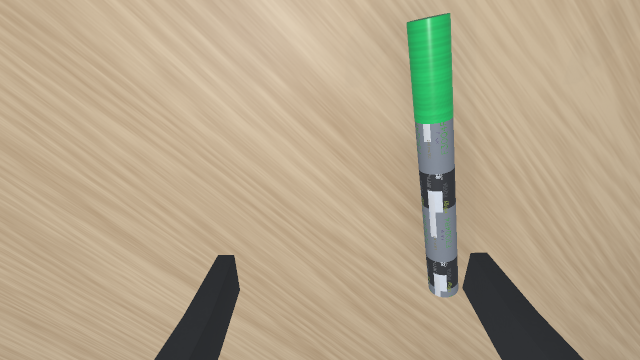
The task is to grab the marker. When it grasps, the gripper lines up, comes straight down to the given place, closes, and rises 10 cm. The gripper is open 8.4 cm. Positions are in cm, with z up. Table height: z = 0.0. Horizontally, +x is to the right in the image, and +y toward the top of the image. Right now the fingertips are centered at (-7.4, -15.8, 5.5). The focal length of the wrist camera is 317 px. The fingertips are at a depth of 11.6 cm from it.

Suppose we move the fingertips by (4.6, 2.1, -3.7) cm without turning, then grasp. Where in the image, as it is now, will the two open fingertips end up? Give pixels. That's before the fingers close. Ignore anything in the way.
(355, 178) and (545, 176)

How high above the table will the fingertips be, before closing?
1.8 cm

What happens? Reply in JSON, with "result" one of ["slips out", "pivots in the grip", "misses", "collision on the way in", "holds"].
{"result": "misses"}

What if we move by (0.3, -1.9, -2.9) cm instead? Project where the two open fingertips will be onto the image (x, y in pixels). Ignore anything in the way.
(263, 262) and (440, 260)
